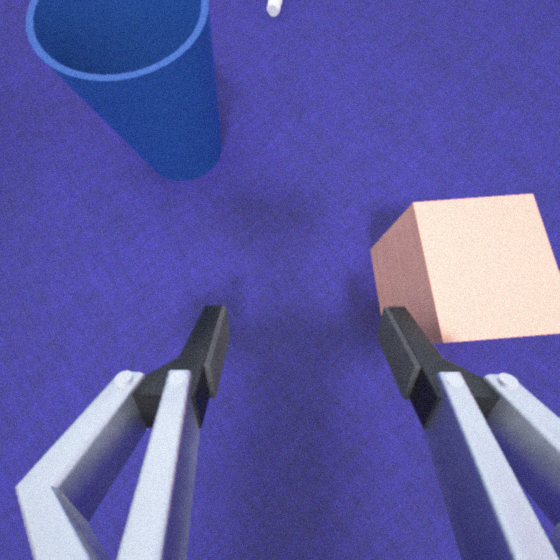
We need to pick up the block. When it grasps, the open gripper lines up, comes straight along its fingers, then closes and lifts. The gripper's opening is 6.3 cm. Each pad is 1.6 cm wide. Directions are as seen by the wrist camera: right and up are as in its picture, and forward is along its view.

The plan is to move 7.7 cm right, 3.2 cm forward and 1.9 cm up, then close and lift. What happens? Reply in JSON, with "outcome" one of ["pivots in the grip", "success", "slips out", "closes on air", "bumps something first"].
{"outcome": "success"}

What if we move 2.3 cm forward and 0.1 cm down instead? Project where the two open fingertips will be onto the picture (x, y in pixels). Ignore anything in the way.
(237, 316) and (362, 317)

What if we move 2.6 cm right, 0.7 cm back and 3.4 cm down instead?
(291, 409) and (452, 410)

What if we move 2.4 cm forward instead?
(237, 313) and (362, 314)

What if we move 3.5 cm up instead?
(228, 236) and (379, 237)

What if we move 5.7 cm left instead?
(93, 320) and (243, 321)

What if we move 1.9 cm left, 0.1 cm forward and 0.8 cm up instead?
(185, 300) and (334, 301)

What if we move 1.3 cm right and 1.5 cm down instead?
(260, 356) and (411, 357)

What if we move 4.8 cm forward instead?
(243, 308) and (350, 309)
